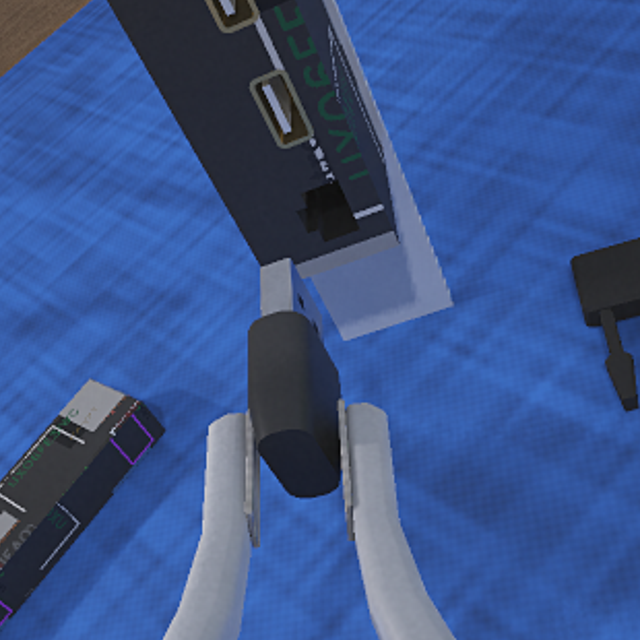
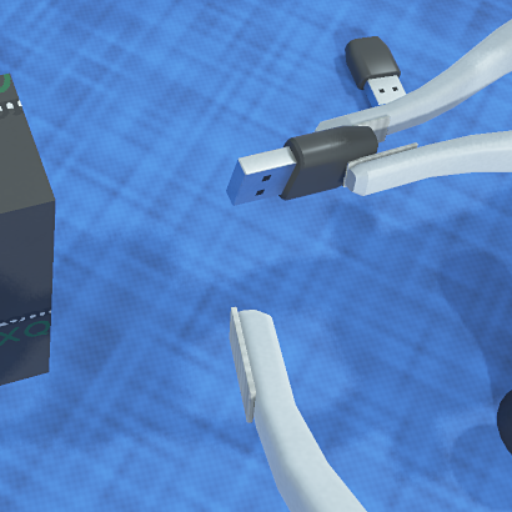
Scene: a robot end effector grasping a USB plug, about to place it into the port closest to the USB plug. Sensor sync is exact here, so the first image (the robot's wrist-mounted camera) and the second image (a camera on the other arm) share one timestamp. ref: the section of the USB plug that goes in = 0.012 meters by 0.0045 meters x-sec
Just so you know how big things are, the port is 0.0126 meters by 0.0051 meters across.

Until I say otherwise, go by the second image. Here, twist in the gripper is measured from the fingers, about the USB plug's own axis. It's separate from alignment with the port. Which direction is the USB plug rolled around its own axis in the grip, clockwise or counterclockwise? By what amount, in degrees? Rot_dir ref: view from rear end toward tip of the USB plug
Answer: 17° counterclockwise
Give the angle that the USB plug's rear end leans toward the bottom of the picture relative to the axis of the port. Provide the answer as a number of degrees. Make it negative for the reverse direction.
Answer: 0
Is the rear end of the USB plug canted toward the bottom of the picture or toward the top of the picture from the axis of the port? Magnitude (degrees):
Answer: 0°
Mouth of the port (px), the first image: (282,110)
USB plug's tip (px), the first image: (291,292)
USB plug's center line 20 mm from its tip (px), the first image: (296,398)
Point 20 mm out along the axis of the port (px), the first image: (286,179)
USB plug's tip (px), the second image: (235,182)
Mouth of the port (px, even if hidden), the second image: (27,234)
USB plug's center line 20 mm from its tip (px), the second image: (318,162)
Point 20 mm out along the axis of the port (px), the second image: (118,211)
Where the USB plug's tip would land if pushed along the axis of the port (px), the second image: (27,234)
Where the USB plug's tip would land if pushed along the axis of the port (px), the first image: (281,109)
